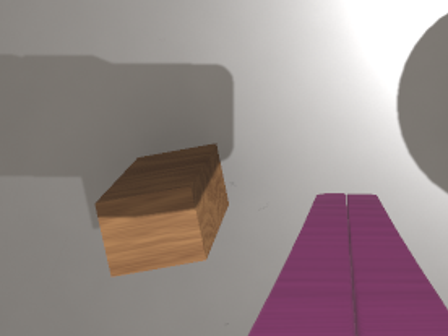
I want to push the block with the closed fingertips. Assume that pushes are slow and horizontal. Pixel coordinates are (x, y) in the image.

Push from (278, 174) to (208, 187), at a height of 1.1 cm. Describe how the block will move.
It slides along with almost no turn.

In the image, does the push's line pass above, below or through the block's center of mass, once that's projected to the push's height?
Through it

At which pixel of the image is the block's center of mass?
(168, 203)
